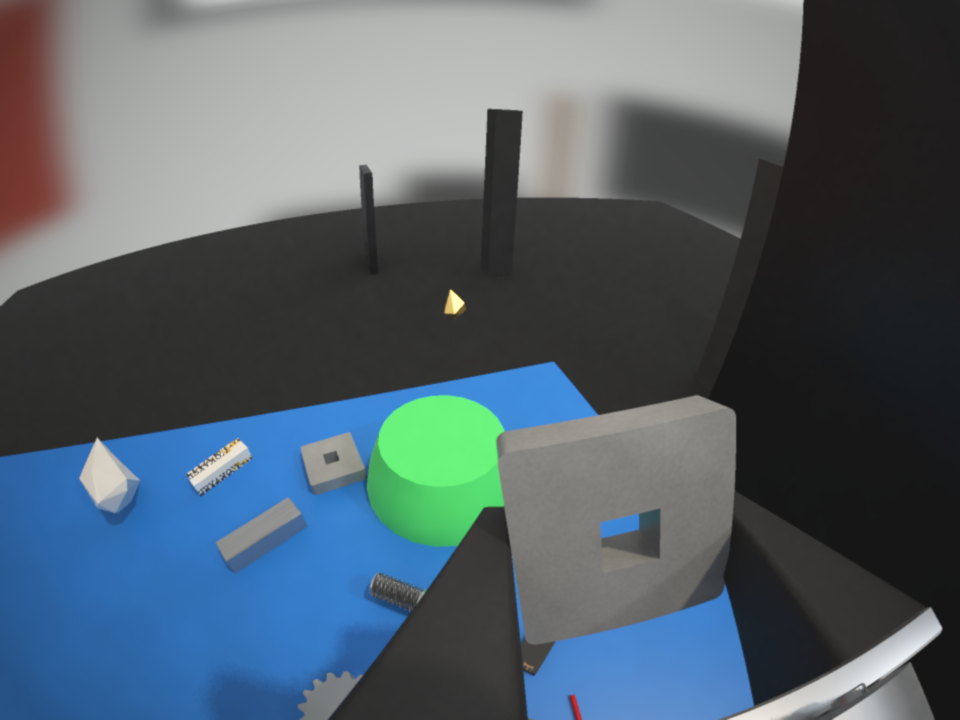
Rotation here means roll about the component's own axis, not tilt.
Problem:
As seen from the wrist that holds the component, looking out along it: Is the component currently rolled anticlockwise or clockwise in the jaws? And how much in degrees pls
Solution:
8° anticlockwise
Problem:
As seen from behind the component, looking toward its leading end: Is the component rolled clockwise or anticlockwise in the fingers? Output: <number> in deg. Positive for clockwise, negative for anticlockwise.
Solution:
-8
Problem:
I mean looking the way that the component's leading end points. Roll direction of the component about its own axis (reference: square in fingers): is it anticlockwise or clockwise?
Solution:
anticlockwise
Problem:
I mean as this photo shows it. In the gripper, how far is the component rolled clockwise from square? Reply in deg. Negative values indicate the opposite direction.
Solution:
-8
